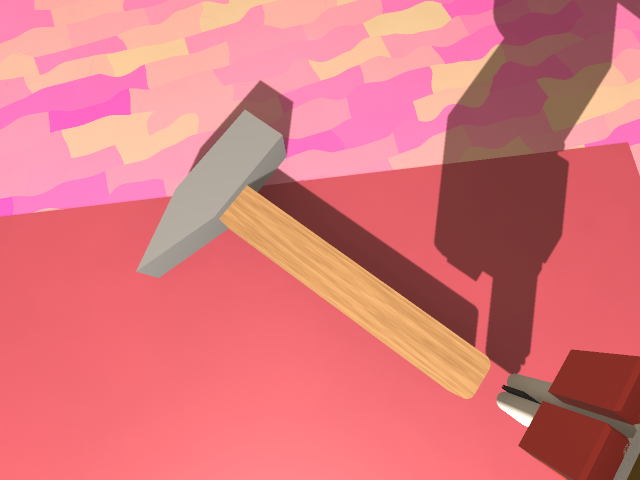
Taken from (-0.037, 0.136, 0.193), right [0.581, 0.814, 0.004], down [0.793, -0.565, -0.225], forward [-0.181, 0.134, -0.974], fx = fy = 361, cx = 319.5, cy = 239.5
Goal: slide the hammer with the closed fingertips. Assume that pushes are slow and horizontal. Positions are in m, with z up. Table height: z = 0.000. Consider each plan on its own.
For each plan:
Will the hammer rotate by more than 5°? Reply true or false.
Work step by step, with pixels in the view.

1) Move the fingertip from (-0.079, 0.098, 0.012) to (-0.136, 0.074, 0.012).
Center of mass: (232, 196)
Path: (206, 298) to (107, 234)
Looking along the push, its line passes 0.051 m left of the center of mass.
Pushing on the left turns it clockwise.
Answer: true

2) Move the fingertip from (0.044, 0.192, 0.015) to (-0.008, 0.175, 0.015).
Center of mass: (232, 196)
Path: (520, 399) to (418, 326)
Looking along the push, its line passes 0.001 m right of the center of mass.
That leaves almost no lever to turn it.
Answer: false

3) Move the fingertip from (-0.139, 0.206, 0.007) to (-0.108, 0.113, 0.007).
Center of mass: (232, 196)
Path: (314, 104) to (204, 237)
The line of the push goes through the center of mass.
That leaves almost no lever to turn it.
Answer: false

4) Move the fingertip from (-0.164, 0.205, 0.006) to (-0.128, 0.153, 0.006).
Center of mass: (232, 196)
Path: (289, 76) to (248, 169)
The line of the push goes through the center of mass.
That leaves almost no lever to turn it.
Answer: false

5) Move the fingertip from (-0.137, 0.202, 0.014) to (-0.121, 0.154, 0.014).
Center of mass: (232, 196)
Path: (310, 102) to (254, 170)
Looking along the push, its line passes 0.001 m left of the center of mass.
That leaves almost no lever to turn it.
Answer: false

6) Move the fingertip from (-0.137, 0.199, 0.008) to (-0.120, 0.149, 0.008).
Center of mass: (232, 196)
Path: (307, 112) to (249, 182)
The line of the push goes through the center of mass.
That leaves almost no lever to turn it.
Answer: false
